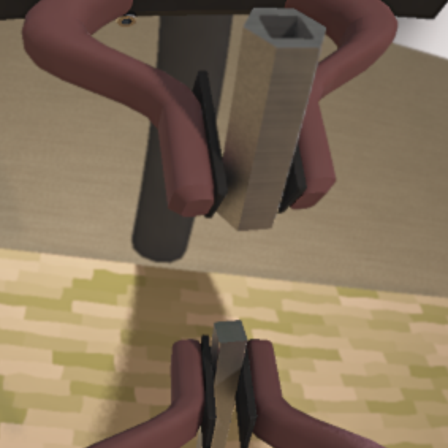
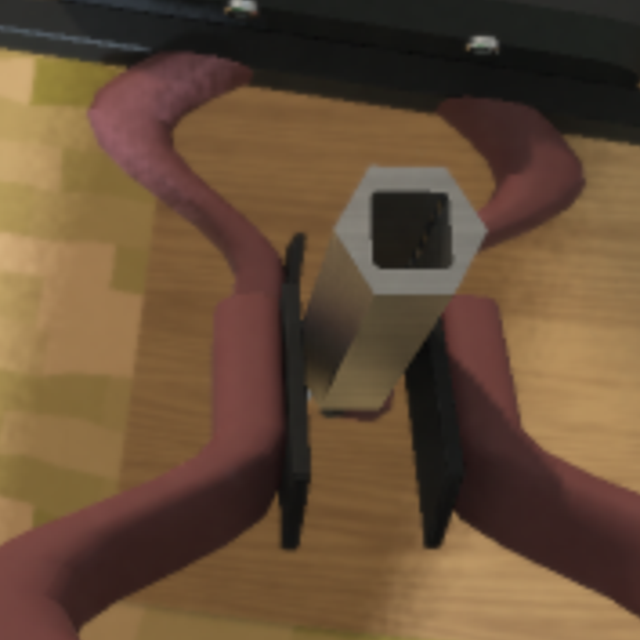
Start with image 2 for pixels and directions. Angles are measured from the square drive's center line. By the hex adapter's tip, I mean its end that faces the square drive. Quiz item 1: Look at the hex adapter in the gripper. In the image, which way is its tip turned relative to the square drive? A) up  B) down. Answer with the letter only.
B
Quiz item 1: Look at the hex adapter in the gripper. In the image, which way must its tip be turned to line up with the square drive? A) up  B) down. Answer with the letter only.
A
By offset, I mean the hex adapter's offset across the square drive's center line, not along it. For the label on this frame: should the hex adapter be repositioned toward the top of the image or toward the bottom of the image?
Top
